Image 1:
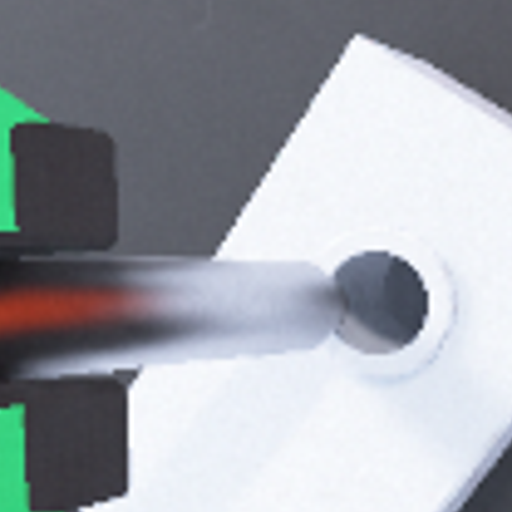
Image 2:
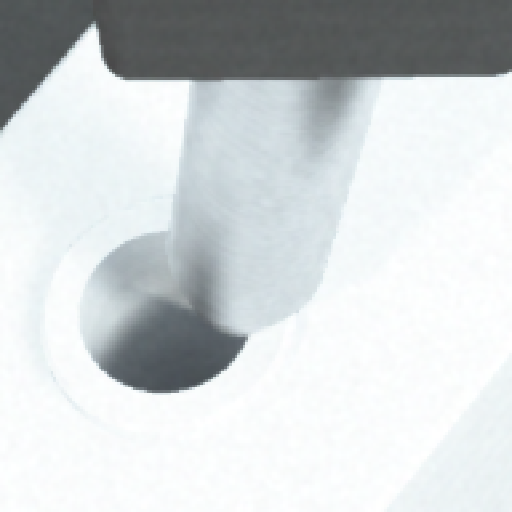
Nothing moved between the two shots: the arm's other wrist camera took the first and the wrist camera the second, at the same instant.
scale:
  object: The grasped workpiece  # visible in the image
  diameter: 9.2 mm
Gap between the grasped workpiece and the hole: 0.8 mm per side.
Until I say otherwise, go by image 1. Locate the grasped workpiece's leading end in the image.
(323, 304)
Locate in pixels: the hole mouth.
(375, 303)
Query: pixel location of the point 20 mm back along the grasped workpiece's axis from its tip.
(219, 309)
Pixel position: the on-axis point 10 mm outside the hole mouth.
(348, 309)
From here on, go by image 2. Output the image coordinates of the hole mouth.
(166, 311)
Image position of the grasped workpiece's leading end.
(238, 291)
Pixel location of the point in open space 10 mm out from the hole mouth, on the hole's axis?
(142, 231)
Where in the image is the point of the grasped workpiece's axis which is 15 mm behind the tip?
(264, 175)
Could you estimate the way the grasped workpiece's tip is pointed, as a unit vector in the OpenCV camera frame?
[-0.12, 0.18, 0.98]
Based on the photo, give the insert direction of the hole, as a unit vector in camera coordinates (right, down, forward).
[0.08, 0.23, 0.97]
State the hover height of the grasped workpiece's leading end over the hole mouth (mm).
2.6
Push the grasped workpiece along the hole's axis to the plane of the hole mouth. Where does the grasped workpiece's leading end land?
(242, 311)
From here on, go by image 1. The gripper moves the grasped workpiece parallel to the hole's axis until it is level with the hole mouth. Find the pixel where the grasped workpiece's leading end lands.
(330, 303)
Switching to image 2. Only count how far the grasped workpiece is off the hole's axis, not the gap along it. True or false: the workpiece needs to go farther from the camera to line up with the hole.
True
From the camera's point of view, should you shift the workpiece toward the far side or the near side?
The far side
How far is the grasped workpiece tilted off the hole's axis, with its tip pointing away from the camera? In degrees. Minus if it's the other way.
6
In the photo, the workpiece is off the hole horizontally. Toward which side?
The right side
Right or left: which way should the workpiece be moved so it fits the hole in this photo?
left
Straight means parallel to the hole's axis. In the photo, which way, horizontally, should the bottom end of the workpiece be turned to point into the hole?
Right
